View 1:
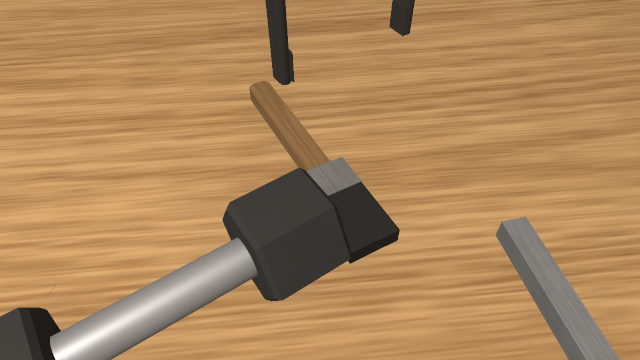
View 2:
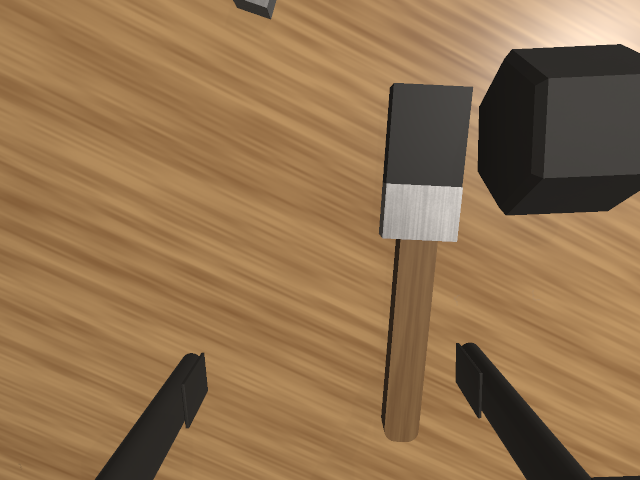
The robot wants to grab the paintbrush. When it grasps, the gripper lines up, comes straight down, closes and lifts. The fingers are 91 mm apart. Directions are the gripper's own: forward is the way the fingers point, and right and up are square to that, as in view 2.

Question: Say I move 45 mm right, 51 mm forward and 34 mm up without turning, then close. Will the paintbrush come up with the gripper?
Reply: No.

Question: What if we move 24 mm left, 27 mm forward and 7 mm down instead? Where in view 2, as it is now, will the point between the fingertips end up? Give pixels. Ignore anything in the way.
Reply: (274, 355)

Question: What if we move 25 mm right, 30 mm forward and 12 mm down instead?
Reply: (387, 356)
